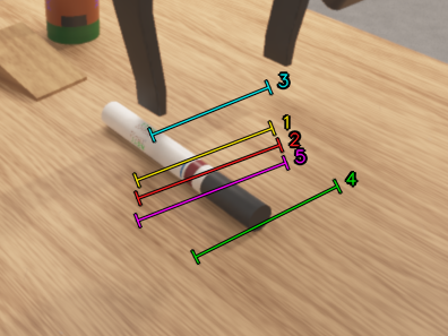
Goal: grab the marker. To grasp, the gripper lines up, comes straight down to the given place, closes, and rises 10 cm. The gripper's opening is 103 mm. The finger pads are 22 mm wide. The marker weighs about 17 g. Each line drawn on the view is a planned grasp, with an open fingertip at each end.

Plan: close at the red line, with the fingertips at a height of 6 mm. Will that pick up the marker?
Yes
